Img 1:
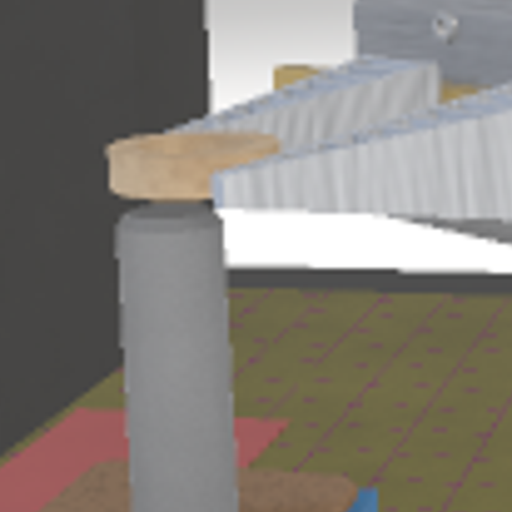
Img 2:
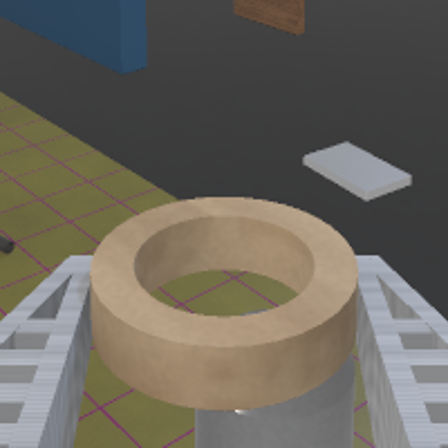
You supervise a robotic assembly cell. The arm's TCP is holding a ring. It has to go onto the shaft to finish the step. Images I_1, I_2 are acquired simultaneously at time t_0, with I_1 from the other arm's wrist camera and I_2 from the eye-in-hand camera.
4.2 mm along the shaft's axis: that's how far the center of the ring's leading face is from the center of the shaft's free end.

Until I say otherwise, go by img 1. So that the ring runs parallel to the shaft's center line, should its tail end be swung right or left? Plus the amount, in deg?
0°
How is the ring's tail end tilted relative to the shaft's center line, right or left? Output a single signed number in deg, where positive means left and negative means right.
0
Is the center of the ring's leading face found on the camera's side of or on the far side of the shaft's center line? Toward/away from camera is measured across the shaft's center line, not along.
Camera's side
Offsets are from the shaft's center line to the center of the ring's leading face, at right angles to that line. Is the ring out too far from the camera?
No
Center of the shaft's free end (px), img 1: [169, 211]
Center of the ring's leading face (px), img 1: [196, 185]
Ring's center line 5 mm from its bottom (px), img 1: [194, 150]
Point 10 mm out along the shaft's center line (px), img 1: [165, 142]
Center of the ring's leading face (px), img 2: [224, 319]
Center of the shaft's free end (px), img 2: [274, 346]
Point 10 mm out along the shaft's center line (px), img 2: [275, 252]
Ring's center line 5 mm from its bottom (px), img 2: [224, 271]
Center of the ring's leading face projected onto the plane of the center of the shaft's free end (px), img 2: [224, 359]
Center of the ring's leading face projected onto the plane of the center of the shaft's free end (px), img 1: [197, 213]
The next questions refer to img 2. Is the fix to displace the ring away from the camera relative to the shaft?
Yes
